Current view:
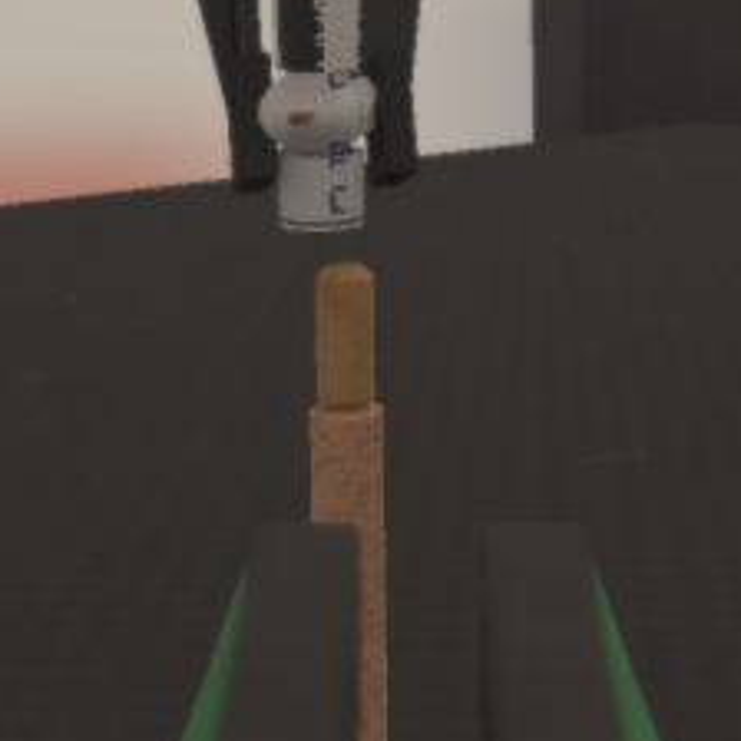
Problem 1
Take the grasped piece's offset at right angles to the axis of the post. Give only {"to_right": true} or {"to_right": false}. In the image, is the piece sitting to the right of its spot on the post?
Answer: {"to_right": false}
